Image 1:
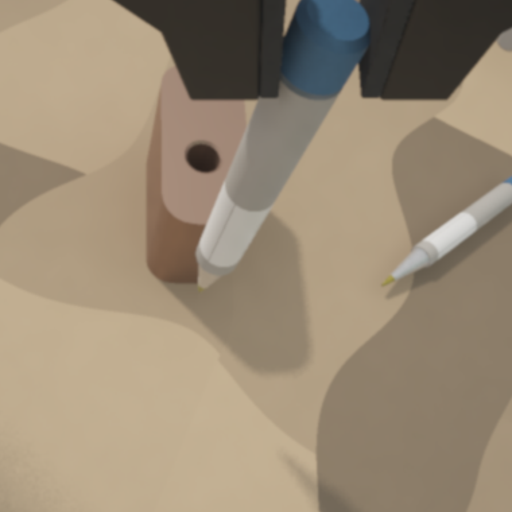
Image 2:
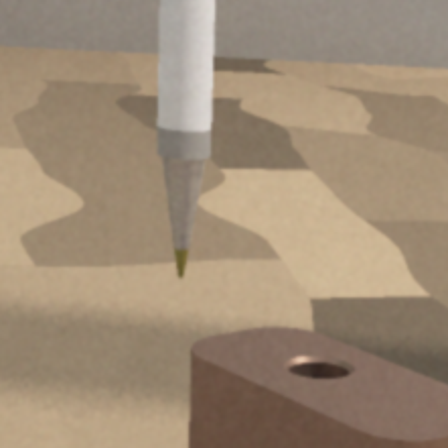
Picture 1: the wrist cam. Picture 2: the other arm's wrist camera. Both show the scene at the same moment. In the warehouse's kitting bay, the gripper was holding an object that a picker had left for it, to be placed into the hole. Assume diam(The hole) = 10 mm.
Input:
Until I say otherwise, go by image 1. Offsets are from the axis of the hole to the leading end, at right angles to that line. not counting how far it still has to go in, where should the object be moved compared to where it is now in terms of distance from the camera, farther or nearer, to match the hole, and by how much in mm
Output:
farther, 41.5 mm
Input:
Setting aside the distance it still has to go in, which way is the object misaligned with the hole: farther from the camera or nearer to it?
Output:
Nearer
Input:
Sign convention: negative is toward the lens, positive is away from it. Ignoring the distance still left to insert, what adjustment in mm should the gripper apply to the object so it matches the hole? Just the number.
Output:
41.5
